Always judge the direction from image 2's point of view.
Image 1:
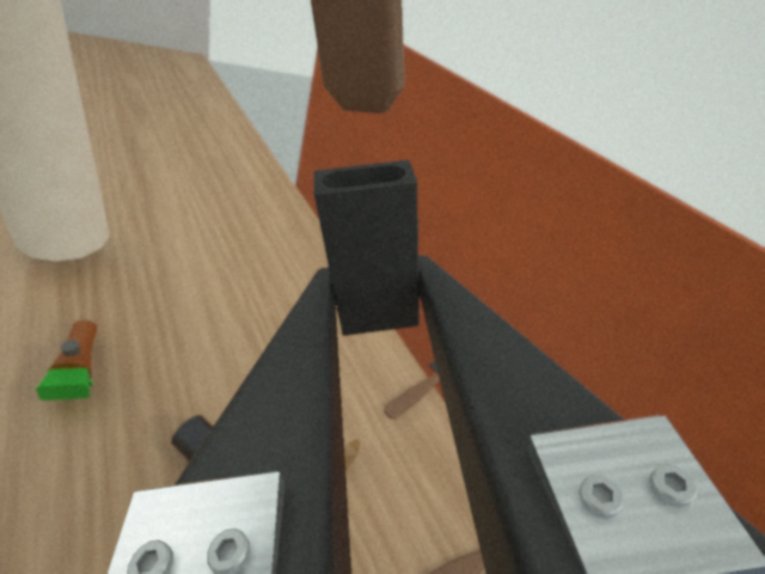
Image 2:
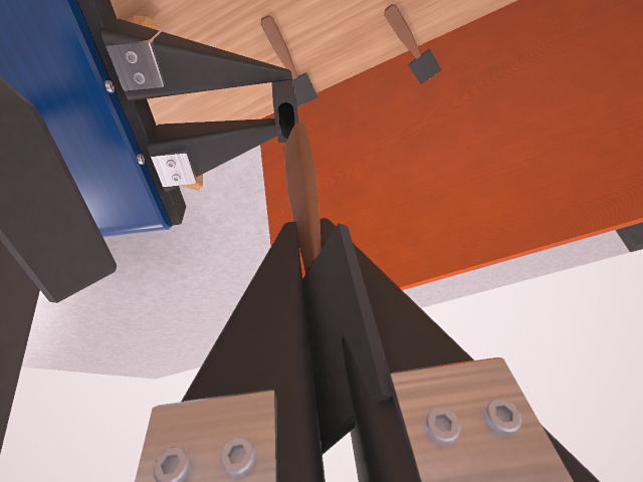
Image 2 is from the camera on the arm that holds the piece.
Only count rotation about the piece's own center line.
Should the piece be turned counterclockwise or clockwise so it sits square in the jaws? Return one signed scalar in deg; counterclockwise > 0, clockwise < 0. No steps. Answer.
30

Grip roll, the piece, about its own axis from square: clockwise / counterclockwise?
clockwise
